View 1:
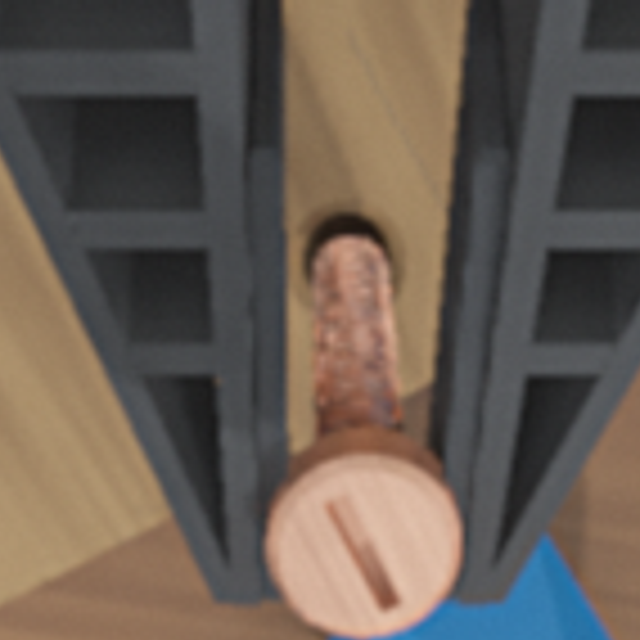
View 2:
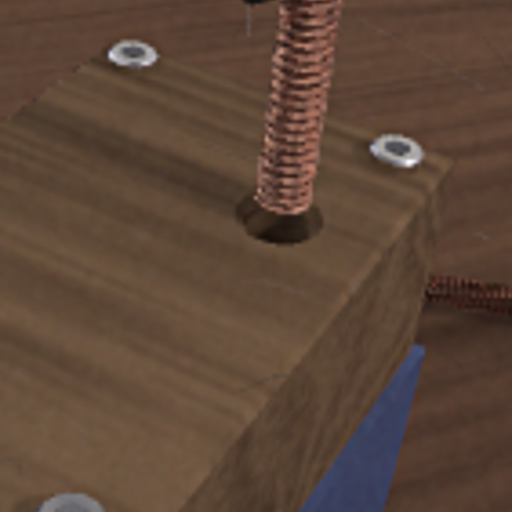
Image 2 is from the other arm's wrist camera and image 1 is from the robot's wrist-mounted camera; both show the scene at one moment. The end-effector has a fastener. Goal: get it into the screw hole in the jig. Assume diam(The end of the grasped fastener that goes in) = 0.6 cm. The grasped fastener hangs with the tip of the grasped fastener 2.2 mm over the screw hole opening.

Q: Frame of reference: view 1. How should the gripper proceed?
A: It's lined up and straight, so push it straight in.
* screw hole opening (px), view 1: (346, 266)
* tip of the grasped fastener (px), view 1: (349, 277)
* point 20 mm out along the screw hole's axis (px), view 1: (353, 370)
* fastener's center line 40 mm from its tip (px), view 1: (363, 527)
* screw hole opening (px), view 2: (278, 217)
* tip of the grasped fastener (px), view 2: (283, 199)
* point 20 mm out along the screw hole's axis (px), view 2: (302, 50)
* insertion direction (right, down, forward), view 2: [-0.07, 0.84, 0.54]
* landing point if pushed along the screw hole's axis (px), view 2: (280, 217)
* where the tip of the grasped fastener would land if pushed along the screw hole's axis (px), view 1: (349, 266)
